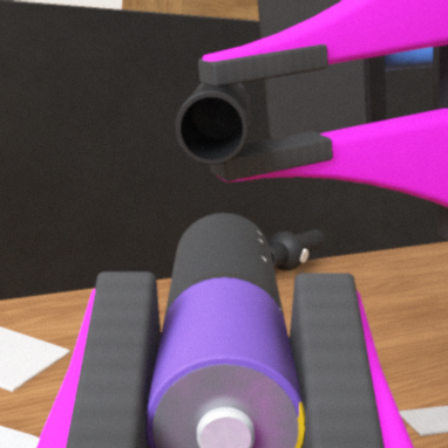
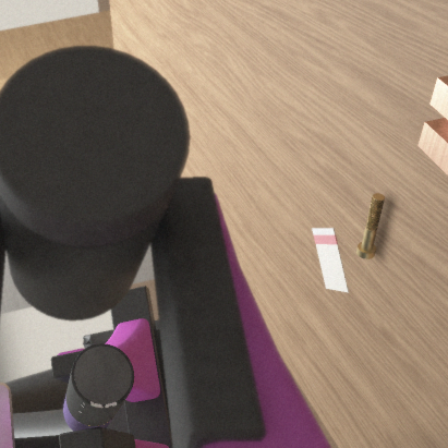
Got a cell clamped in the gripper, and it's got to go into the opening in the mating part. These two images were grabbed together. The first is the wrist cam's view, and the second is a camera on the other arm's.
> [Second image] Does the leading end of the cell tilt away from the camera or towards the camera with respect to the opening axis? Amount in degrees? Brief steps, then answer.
Leading end at (102, 374)
50 mm back along its center line: (87, 410)
If it were straight, that would be at (89, 398)
The difference has a component of 11.4 px towards the camera
At about 3.57 px/mm, that's 11.4 / 3.57 = 3.2 mm
Its tail end leans asin(3.2 / 50) = 4° that way, so its leading end points away from the camera
So: away, 4 degrees
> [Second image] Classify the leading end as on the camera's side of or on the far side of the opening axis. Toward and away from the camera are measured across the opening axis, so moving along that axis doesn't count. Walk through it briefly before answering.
Leading end at (102, 374), opening at (73, 257)
Gap along the axis ≈ 69.2 mm
Pushed straight in, it lands at (143, 300)
Its miss has a component of 19.4 px towards the camera
Scale that way ≈ 7.24 px/mm
Offset = 19.4 / 7.24 = 2.7 mm
So: camera's side
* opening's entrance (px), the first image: (211, 128)
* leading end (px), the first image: (223, 258)
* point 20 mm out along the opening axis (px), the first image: (204, 143)
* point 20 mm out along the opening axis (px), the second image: (68, 294)
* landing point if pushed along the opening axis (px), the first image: (240, 165)
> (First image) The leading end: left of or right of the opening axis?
right
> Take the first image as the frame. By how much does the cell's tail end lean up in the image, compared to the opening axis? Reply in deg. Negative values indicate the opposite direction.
+1
